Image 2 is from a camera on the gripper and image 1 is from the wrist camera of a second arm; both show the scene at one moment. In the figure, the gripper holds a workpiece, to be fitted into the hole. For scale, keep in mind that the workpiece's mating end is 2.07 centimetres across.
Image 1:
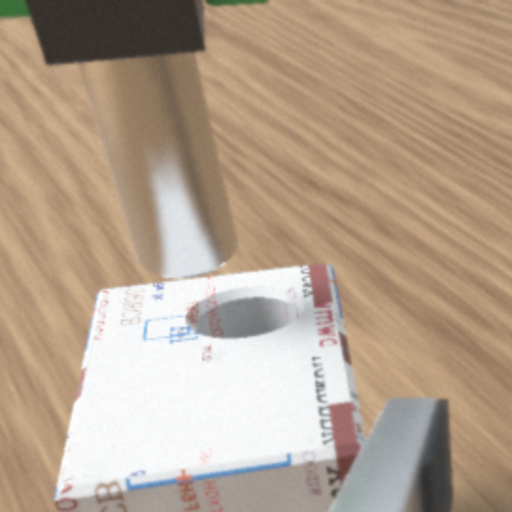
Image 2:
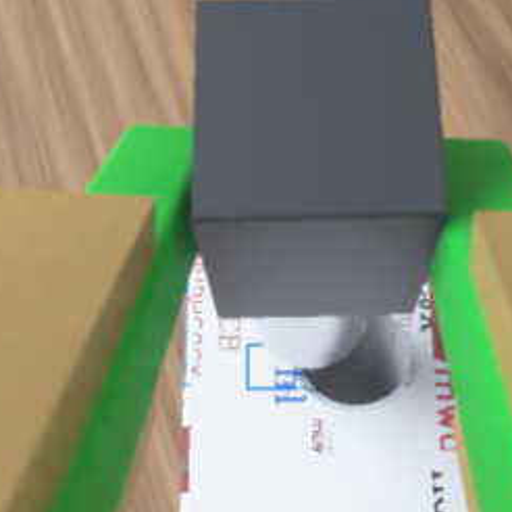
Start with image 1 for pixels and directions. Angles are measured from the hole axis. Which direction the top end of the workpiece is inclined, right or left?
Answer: It is inclined to the left.
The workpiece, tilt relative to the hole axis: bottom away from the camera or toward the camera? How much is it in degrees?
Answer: away, 8.9°
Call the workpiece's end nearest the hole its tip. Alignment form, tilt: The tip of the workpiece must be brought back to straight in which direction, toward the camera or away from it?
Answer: The tip must be brought back 8.9° toward the camera.
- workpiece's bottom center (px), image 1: [189, 254]
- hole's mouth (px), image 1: [245, 311]
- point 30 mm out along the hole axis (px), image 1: [218, 179]
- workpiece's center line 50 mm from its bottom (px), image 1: [127, 19]
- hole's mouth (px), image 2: [356, 349]
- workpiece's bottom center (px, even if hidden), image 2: [310, 314]
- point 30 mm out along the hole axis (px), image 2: [366, 282]
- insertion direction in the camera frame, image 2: [0.01, 0.62, 0.79]
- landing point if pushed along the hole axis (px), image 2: [308, 343]
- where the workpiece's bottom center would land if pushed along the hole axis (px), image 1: [202, 313]
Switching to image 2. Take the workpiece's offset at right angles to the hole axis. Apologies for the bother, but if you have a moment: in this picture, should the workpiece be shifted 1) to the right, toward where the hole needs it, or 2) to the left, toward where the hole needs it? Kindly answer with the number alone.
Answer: 1
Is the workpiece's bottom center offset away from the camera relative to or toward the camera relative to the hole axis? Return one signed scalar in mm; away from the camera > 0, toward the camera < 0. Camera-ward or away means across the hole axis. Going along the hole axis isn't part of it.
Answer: +0.4
